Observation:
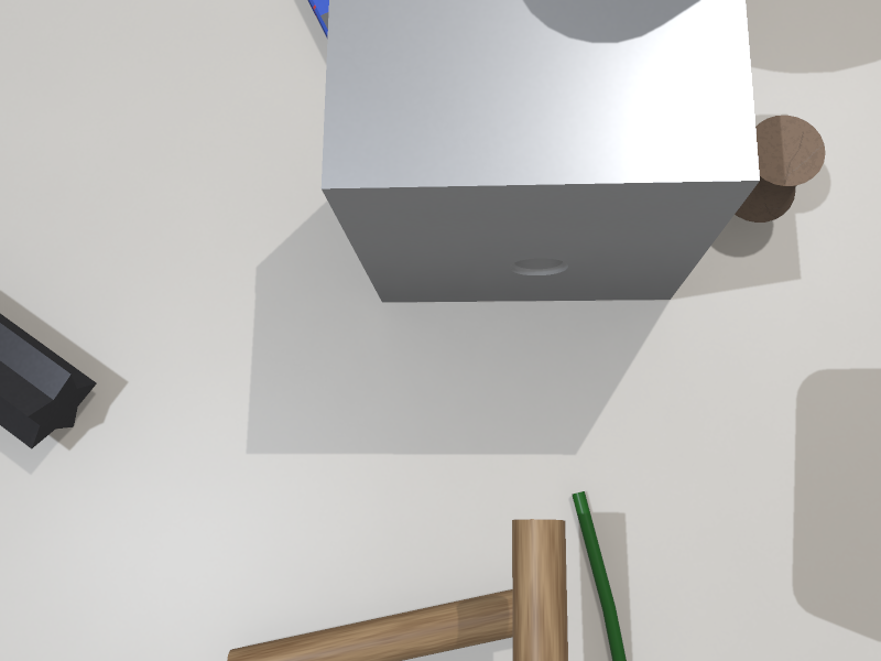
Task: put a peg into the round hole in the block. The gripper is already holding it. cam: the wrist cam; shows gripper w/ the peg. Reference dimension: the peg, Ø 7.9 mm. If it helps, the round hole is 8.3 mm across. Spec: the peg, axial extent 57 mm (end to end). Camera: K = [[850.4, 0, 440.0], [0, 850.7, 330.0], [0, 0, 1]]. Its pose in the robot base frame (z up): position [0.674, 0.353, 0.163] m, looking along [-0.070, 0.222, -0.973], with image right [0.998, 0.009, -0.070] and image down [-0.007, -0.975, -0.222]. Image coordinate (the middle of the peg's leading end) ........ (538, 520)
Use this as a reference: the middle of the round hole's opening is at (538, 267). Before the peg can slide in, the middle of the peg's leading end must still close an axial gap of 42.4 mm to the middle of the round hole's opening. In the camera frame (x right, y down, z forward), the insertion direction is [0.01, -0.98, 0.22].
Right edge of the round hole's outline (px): (563, 266)
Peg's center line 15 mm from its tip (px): (540, 626)
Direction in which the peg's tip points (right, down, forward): [0.02, -0.97, 0.26]
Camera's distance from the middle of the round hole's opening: 14.7 cm
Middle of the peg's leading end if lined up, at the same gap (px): (543, 520)
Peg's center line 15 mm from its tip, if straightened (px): (540, 626)
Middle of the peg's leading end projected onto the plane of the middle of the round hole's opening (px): (534, 250)
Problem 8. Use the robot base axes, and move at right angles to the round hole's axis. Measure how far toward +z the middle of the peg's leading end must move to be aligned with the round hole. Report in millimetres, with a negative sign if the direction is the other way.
-9
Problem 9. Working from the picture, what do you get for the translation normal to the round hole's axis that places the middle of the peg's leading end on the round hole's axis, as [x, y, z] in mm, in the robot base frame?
[1.1, 0.0, -9.4]
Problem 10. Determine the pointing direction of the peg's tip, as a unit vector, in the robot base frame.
[0.00, 1.00, -0.04]
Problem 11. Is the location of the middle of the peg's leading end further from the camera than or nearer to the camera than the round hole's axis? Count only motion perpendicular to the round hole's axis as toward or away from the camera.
Nearer
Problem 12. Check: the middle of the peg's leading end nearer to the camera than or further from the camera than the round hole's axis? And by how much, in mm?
Nearer, 9 mm
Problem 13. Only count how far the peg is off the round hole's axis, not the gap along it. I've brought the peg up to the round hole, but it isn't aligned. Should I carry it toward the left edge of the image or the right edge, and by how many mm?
The right edge, 1 mm
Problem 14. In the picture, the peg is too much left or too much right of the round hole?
Too much left
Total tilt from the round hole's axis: 2 deg
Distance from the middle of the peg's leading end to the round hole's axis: 9 mm
